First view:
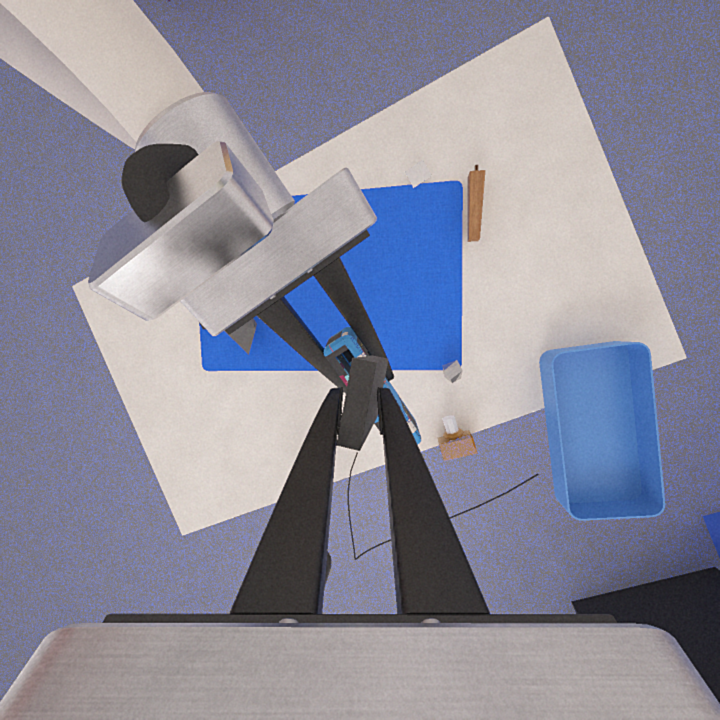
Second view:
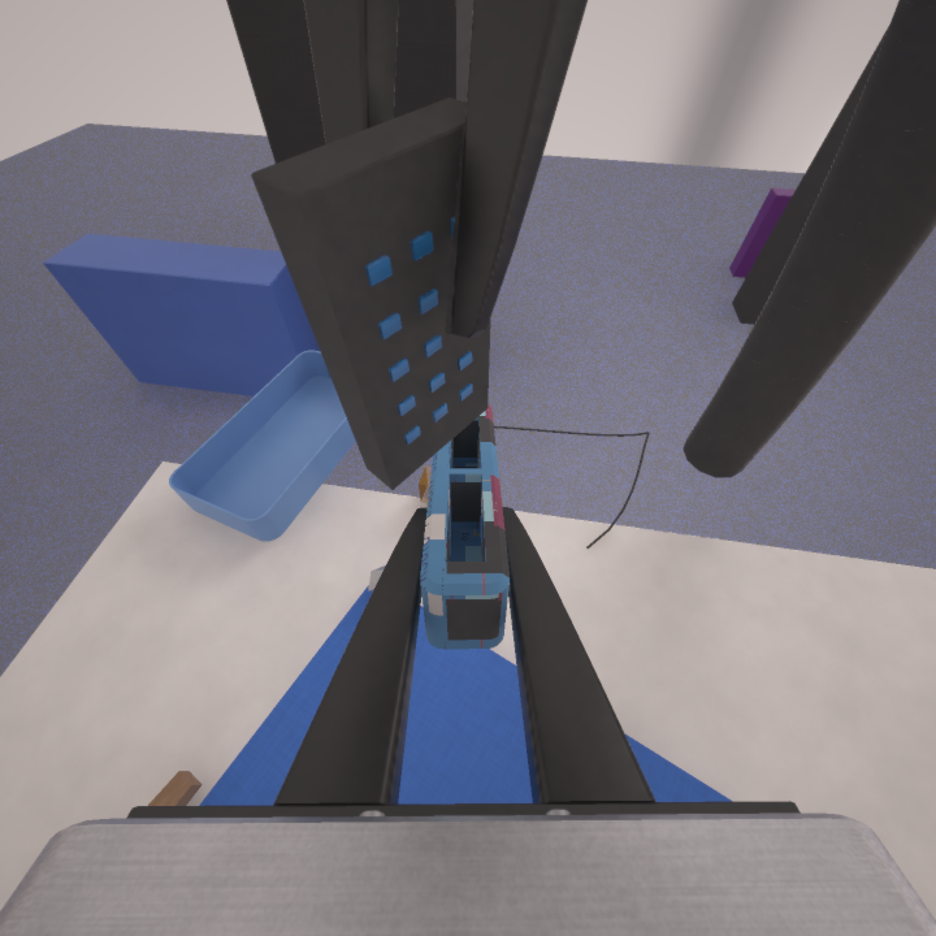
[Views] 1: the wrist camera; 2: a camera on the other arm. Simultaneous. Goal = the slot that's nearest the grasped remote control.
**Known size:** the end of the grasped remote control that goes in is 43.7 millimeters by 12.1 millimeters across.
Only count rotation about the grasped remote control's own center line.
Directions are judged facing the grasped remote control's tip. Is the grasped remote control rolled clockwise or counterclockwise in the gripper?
Counterclockwise
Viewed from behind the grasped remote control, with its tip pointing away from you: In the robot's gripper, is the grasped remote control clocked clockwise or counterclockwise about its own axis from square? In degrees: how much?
11° clockwise
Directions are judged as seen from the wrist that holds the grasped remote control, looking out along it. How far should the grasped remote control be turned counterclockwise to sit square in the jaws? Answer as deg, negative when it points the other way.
11
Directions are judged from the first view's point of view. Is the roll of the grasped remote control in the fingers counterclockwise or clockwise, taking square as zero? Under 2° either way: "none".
Clockwise
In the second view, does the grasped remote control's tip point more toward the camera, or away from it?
Away
